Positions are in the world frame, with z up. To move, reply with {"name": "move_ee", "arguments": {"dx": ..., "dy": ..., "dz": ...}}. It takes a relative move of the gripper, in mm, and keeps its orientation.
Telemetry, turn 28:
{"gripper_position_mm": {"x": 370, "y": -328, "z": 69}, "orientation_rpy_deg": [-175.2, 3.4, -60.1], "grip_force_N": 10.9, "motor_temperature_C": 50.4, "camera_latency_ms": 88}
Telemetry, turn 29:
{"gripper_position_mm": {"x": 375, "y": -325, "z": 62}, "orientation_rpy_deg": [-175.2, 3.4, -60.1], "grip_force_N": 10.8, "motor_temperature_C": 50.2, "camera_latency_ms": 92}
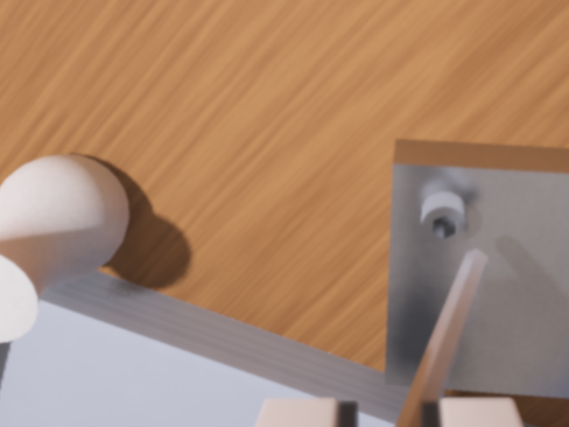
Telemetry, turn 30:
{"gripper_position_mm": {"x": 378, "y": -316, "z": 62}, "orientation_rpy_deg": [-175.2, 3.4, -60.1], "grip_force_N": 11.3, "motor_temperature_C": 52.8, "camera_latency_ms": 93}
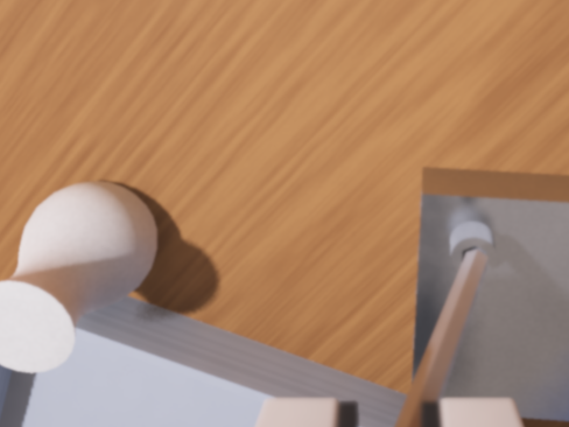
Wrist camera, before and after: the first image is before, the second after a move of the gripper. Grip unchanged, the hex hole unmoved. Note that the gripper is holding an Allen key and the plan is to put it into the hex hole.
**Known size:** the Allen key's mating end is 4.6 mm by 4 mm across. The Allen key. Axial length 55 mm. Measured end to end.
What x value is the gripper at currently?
378
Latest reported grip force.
11.3 N
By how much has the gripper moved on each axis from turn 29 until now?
{"x": 3, "y": 9, "z": 0}
